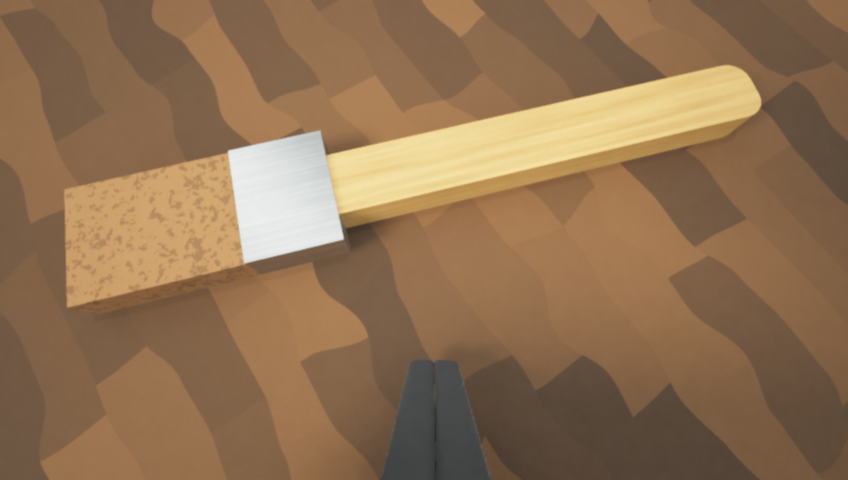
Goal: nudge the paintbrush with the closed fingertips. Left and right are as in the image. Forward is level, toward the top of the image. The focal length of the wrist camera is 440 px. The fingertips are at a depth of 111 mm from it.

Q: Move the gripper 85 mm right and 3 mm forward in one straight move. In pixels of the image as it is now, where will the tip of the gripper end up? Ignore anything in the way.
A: (767, 353)

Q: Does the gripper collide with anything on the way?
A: No

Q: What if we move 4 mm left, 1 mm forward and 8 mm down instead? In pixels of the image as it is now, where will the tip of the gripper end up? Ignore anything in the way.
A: (416, 361)
